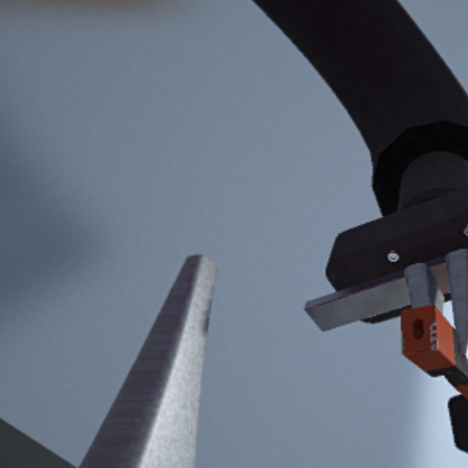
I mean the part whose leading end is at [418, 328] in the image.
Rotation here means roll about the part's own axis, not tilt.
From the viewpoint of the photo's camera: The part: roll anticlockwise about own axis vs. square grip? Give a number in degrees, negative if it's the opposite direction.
-6
